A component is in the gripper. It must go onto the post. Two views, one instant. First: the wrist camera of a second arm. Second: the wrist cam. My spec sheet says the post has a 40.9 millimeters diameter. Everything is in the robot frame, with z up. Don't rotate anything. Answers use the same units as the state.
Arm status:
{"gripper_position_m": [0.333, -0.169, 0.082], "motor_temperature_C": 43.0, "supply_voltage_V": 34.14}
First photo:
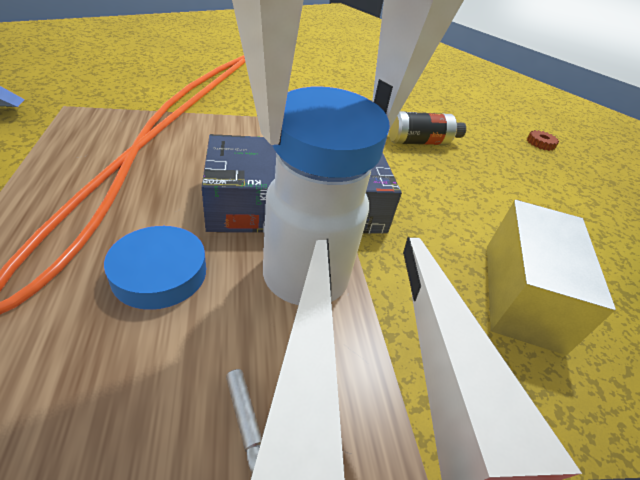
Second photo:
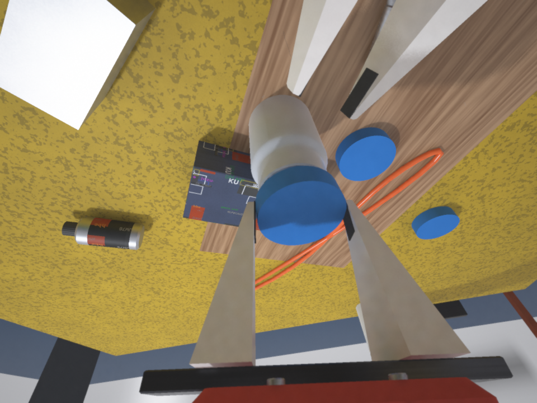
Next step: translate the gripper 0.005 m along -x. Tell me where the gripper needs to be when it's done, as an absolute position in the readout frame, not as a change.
[0.328, -0.169, 0.082]
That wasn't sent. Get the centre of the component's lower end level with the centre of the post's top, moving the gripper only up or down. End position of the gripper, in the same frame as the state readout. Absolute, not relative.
[0.333, -0.169, 0.076]
